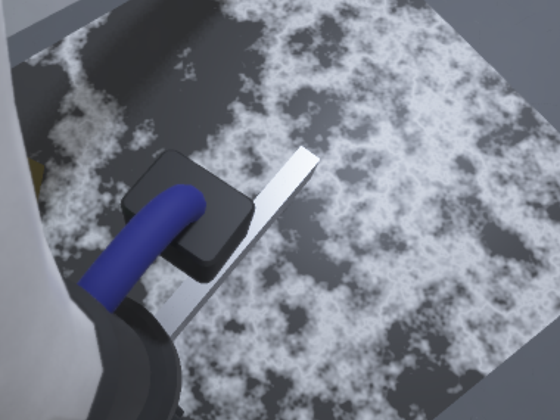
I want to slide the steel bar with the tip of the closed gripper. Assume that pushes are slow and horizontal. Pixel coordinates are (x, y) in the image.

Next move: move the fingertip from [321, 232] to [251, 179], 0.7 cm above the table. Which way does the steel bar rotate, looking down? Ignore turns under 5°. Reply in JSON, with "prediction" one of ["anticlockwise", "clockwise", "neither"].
{"prediction": "anticlockwise"}
